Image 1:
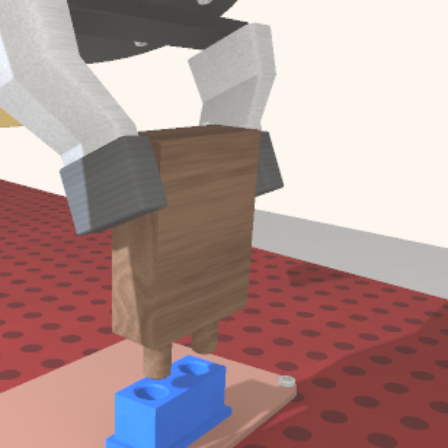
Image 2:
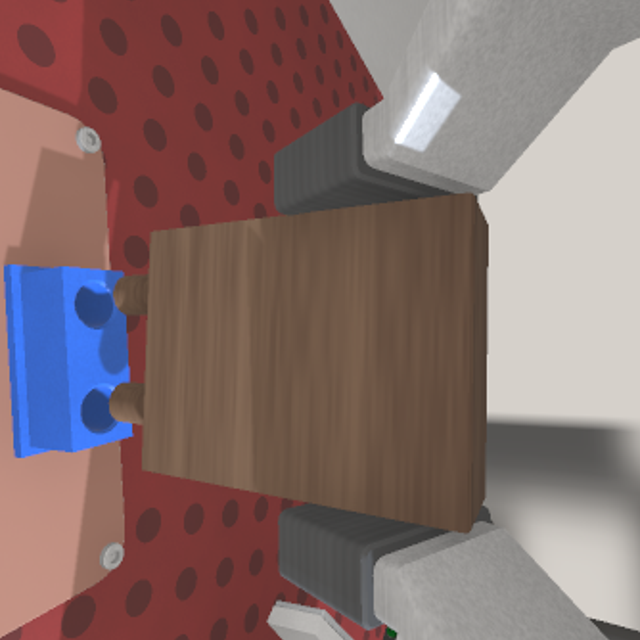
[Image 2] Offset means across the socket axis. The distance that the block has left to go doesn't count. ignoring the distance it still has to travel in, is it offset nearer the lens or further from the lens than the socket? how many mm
further from the lens, 1.7 mm
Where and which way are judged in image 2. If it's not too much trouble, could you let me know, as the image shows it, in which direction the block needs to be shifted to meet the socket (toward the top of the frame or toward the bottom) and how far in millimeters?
Toward the bottom of the frame, 1.6 mm
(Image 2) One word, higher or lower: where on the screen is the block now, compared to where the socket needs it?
higher
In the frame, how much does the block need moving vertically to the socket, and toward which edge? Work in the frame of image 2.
1.6 mm, toward the bottom edge
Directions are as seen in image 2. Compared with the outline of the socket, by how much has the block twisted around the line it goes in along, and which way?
Clockwise, 4°.
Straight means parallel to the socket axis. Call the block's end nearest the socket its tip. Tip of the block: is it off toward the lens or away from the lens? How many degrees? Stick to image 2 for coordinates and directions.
Toward the lens, 3°
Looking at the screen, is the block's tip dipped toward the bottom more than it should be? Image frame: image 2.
No
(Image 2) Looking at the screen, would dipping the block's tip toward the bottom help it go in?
Yes
